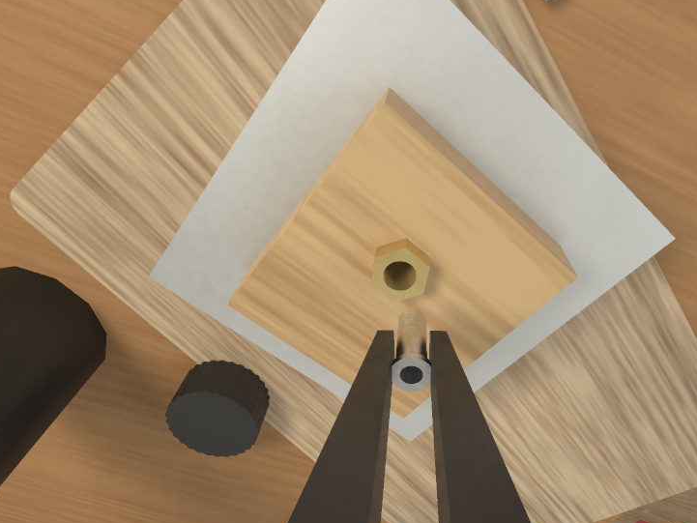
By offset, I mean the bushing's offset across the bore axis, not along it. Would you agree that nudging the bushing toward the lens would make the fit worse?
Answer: No
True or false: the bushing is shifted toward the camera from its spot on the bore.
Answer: False
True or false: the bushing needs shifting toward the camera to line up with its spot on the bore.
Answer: True
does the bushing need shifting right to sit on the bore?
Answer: no
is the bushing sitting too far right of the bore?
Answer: yes
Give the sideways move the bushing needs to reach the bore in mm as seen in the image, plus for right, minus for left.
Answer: -4.2 mm
